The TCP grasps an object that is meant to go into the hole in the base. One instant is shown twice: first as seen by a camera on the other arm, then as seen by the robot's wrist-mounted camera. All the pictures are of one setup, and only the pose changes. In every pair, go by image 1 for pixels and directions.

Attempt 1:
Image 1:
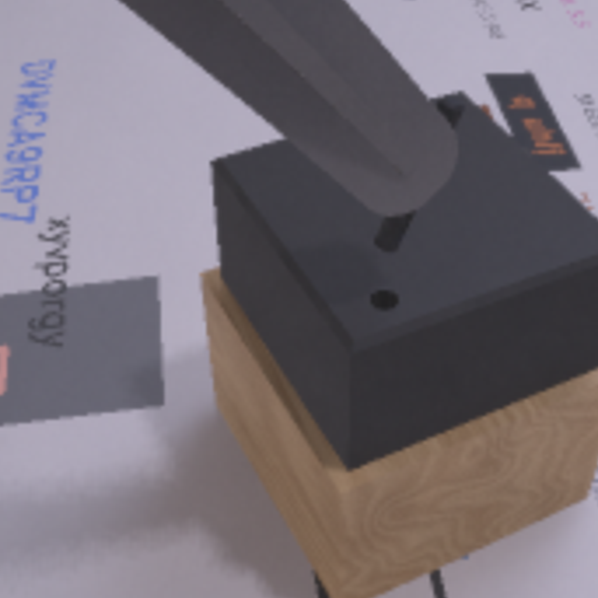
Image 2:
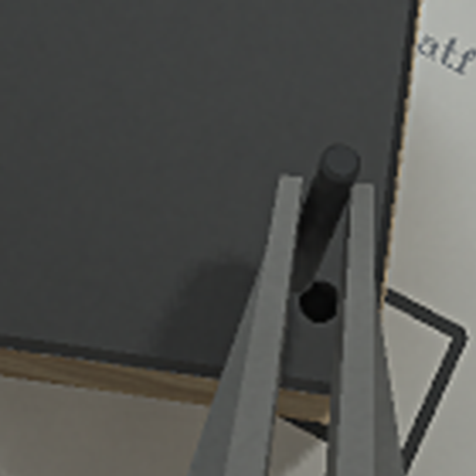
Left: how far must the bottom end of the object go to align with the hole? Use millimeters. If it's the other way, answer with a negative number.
-0.4

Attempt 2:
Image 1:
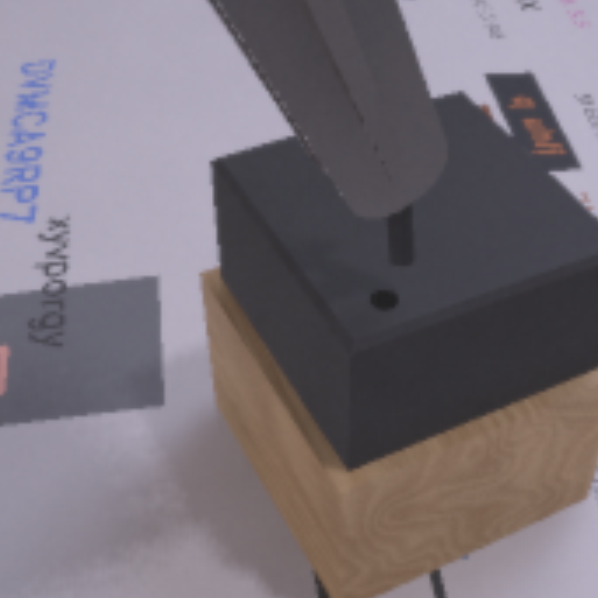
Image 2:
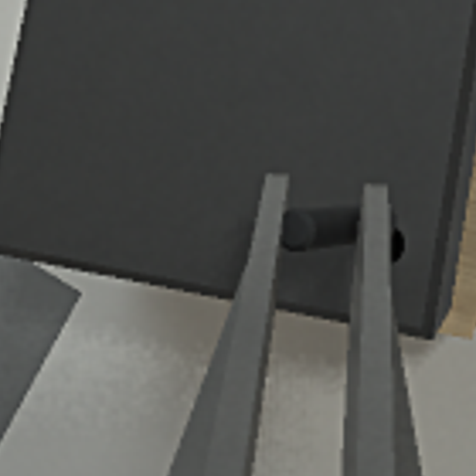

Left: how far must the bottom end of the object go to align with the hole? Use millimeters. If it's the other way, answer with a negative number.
2.6

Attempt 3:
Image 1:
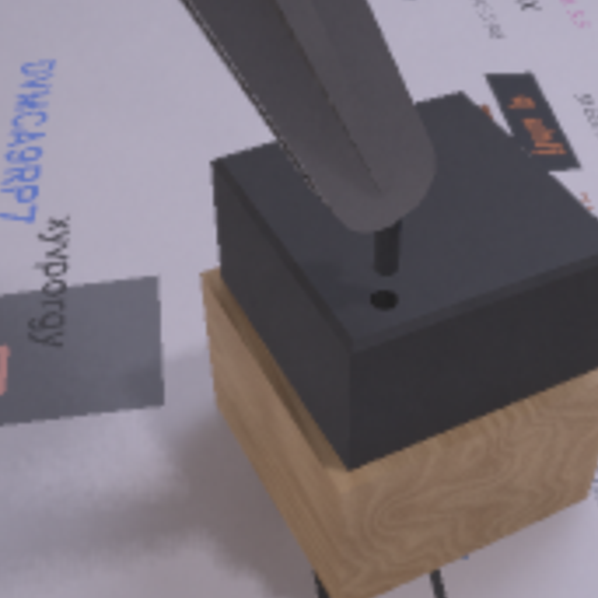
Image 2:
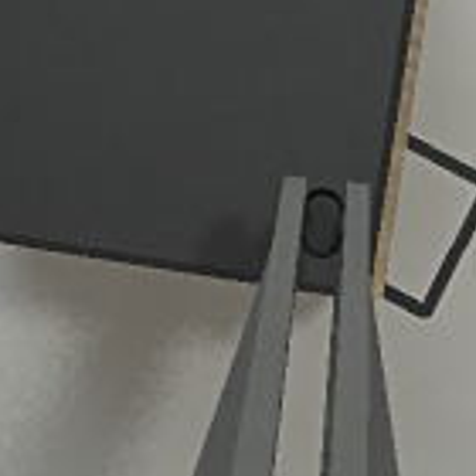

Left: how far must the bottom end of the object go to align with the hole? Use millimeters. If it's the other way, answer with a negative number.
0.0

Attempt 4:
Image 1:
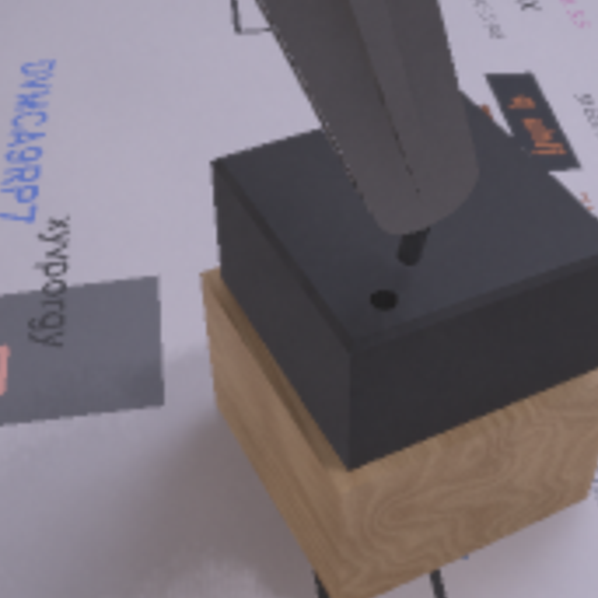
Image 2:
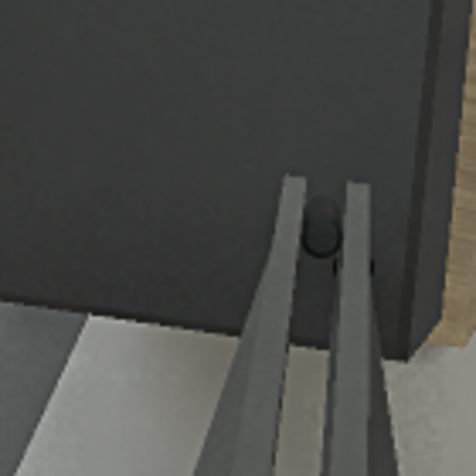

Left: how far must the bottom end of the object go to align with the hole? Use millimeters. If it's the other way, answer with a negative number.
3.6

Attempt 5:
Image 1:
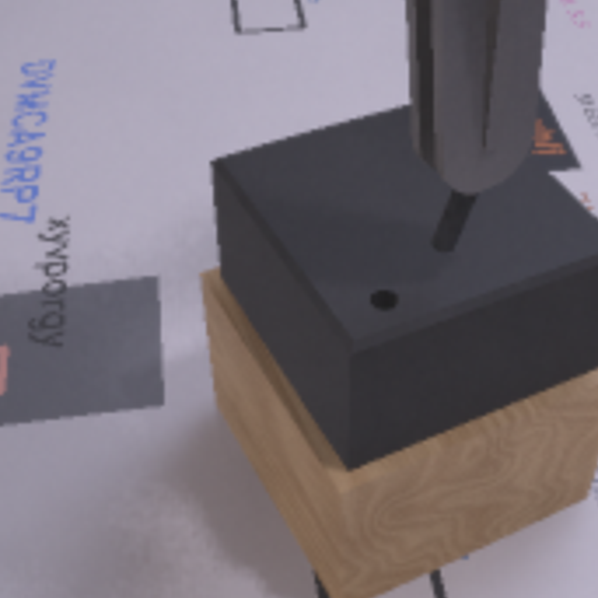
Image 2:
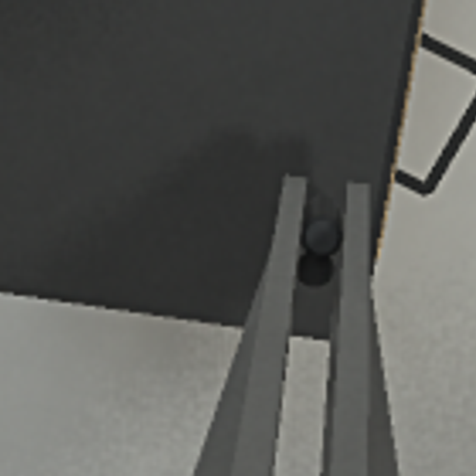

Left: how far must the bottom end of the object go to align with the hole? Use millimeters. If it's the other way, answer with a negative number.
8.9
